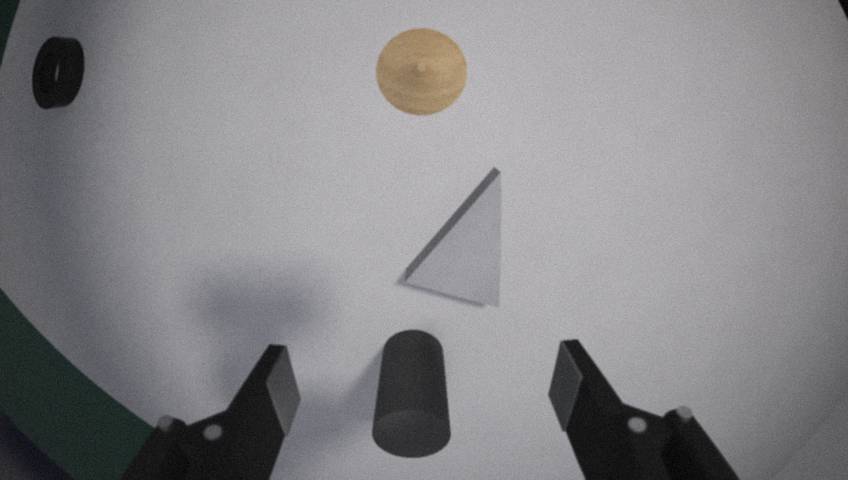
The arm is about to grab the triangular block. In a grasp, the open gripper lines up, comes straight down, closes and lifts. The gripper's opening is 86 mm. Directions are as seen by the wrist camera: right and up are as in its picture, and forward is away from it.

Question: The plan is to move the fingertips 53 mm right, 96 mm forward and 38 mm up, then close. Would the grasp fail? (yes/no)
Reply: yes

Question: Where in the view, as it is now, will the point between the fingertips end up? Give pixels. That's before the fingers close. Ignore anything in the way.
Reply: (515, 249)

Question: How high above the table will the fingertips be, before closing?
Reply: 11 mm
